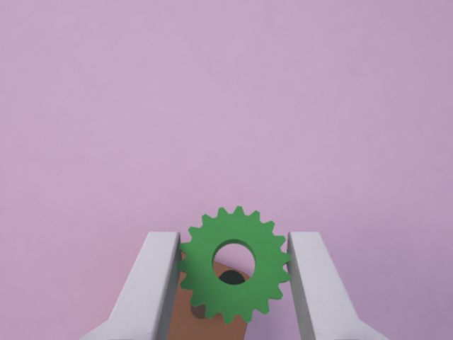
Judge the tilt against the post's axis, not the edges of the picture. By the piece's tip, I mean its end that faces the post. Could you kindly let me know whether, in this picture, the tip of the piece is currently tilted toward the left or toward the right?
The tip is tilted toward the right.
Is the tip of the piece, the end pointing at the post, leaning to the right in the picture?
Yes
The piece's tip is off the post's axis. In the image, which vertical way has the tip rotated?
Up
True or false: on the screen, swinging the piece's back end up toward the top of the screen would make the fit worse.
False
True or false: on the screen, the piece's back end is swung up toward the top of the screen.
False
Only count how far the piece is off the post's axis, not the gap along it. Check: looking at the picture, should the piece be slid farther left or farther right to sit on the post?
Farther right
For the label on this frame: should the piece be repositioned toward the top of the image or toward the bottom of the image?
Bottom
